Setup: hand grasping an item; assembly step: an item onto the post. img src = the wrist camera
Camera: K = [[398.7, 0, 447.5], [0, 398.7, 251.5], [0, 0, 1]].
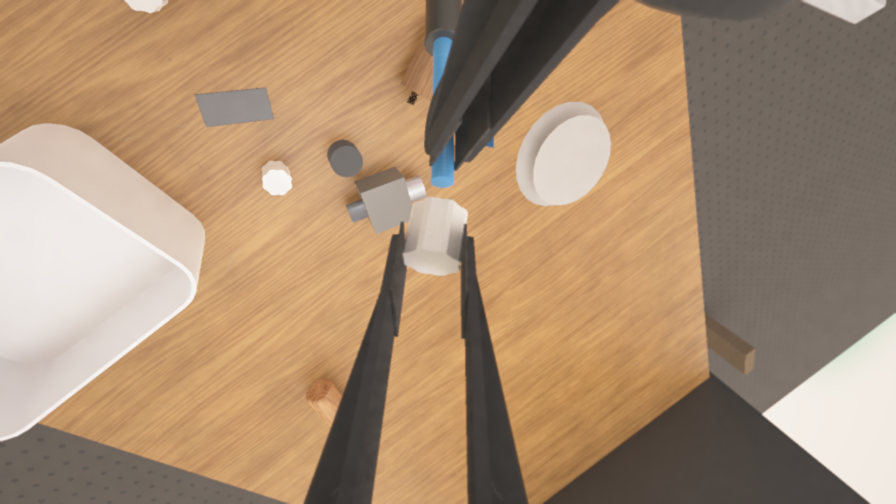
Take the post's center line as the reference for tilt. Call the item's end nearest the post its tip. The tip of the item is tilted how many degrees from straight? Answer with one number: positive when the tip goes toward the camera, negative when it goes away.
-7°
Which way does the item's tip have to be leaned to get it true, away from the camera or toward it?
Toward
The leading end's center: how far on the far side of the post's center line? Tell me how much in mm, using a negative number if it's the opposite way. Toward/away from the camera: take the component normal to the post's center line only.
4.4
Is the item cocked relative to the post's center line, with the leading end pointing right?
Yes
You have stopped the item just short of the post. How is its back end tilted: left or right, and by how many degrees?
Left, 8°
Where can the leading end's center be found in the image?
(440, 212)
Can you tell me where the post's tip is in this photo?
(442, 182)
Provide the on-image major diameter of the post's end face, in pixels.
23 px
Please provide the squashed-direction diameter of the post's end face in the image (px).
12 px
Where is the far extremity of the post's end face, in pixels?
(442, 187)
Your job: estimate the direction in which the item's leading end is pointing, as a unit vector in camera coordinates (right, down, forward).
[0.14, -0.89, 0.44]
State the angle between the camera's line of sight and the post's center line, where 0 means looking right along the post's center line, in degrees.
61°
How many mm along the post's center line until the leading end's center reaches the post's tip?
10.7 mm
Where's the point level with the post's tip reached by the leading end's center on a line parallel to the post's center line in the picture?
(440, 187)
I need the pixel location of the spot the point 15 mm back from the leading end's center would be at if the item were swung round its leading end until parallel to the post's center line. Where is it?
(439, 249)
